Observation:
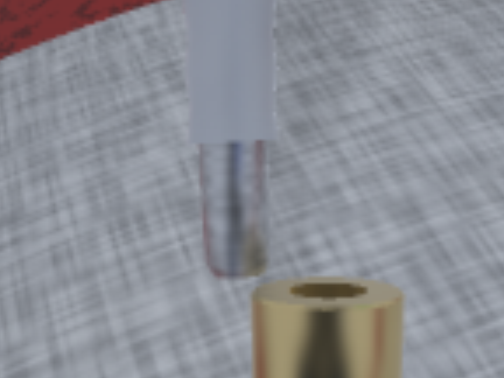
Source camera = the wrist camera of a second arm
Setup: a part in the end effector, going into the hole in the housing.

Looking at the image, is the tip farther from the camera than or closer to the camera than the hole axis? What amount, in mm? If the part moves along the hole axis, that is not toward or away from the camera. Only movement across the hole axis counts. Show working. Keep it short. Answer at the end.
Tip at (238, 273), hole at (327, 290)
Gap along the axis ≈ 1.2 mm
Pushed straight in, it lands at (239, 283)
Its miss has a component of 7.8 px farther from the camera
Scale that way ≈ 1.61 px/mm
Offset = 7.8 / 1.61 = 4.8 mm
=> 4.8 mm farther
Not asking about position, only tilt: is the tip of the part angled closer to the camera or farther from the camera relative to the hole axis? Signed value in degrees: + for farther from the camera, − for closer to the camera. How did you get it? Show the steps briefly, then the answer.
If it were straight, the part would be seen about 80° from end-on
It's seen about 79° from end-on
Its tail end leans 80 - 79 = 1° closer to the camera, so its tip points farther from the camera
=> 1
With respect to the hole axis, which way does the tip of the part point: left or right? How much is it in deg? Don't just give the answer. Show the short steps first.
Tip at (238, 273)
30 mm back along its center line: (230, 26)
If it were straight, that would be at (240, 26)
The difference has a component of 9.8 px left
At about 8.58 px/mm, that's 9.8 / 8.58 = 1.1 mm
Its tail end leans asin(1.1 / 30) = 2° that way, so its tip points right
=> 2° right
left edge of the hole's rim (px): (287, 290)
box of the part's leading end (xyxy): [213, 268, 264, 279]
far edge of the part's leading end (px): (240, 269)
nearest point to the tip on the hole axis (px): (327, 279)
